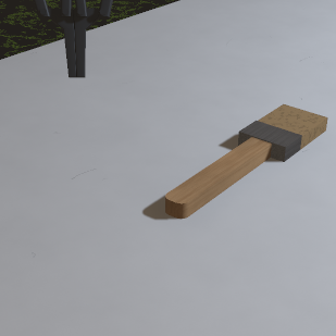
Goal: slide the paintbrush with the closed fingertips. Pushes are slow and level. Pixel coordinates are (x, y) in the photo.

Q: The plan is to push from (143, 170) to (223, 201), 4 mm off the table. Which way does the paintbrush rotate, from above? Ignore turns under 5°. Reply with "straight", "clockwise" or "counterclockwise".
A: counterclockwise
